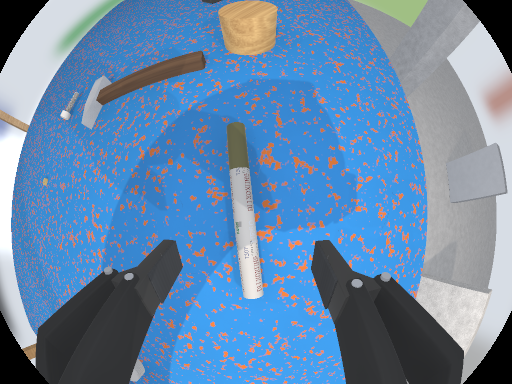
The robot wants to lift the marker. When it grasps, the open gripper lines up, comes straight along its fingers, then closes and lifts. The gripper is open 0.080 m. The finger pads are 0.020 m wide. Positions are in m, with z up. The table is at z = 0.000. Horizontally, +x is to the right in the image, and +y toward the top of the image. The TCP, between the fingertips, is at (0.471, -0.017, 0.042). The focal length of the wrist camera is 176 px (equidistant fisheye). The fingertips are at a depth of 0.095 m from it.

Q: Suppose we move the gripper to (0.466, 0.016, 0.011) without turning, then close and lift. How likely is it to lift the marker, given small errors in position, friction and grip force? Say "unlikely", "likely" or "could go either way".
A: likely

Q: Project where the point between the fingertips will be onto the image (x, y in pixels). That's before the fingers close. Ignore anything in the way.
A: (242, 205)

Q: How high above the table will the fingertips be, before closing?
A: 0.011 m

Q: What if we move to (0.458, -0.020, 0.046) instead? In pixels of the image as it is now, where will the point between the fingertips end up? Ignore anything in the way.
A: (220, 263)
